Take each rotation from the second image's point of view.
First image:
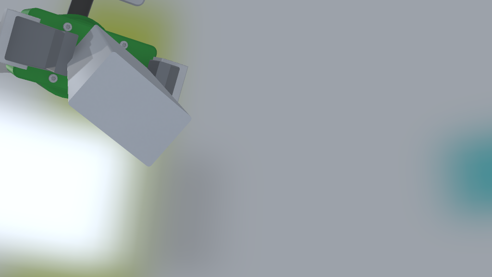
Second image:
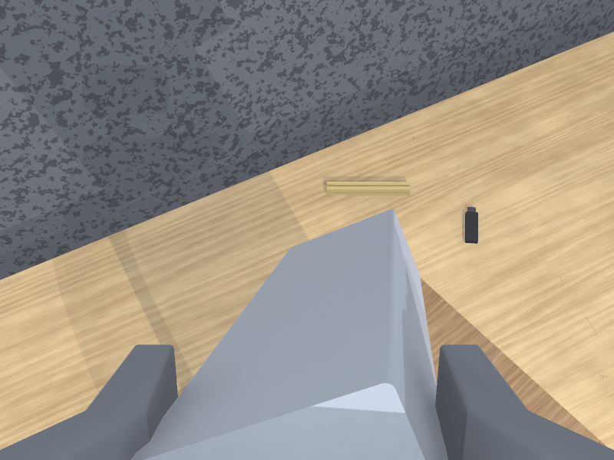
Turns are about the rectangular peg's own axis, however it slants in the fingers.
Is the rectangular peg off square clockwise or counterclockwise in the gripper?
counterclockwise
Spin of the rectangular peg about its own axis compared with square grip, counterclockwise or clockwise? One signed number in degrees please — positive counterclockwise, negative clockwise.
23
